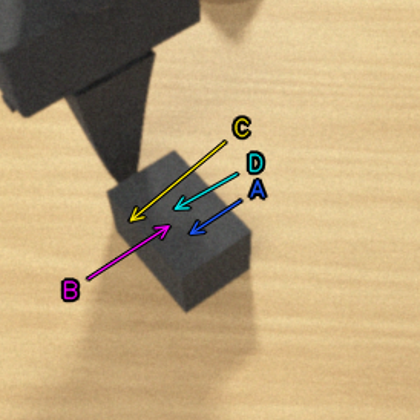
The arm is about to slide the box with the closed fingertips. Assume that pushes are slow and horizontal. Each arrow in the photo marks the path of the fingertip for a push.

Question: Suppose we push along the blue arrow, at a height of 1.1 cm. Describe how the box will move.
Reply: It slides along with almost no turn.
